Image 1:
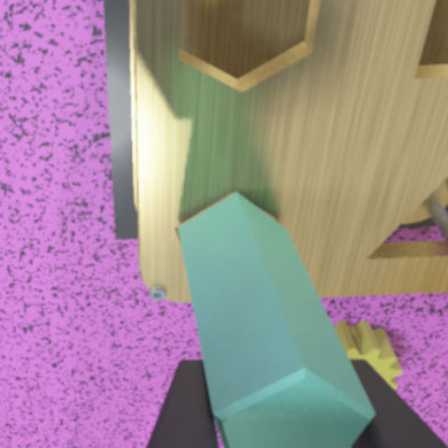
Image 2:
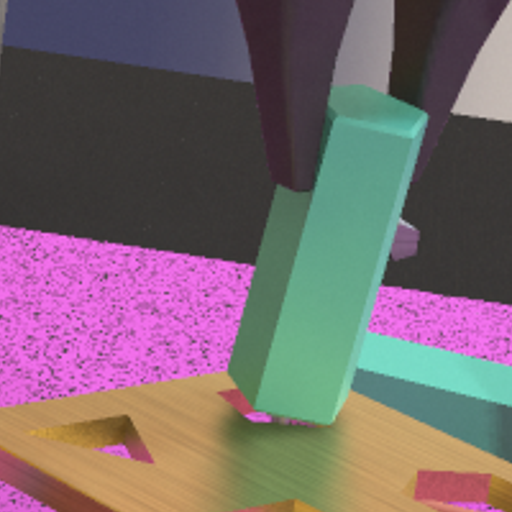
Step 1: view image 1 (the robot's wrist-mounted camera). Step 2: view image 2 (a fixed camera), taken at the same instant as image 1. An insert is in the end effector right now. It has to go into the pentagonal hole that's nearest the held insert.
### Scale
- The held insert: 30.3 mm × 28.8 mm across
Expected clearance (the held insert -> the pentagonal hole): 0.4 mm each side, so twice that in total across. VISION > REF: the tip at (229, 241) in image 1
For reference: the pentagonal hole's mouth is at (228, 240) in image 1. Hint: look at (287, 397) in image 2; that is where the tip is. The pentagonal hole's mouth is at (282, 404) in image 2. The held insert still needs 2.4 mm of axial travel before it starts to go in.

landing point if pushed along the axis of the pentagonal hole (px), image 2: (285, 406)
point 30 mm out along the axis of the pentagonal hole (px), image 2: (300, 286)
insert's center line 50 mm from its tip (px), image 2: (340, 209)
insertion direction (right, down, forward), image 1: [-0.02, -0.67, 0.74]
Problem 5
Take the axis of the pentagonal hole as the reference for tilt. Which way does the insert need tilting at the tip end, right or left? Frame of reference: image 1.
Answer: Right
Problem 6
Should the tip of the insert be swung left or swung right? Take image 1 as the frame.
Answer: It should be swung right.
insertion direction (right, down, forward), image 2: [-0.13, 0.96, 0.23]
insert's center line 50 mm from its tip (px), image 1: (264, 350)
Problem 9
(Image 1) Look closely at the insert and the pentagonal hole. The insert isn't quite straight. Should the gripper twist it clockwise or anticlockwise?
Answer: anticlockwise
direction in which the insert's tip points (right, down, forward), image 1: [-0.01, -0.55, 0.84]
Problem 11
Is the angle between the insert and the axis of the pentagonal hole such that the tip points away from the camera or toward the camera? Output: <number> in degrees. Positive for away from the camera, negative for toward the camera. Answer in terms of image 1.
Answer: 8.5
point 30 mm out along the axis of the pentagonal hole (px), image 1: (244, 311)
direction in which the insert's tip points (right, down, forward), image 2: [-0.23, 0.91, 0.33]
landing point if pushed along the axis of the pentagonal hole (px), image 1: (228, 236)
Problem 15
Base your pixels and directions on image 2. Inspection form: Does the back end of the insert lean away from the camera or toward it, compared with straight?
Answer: The back end leans 6.0° toward the camera.
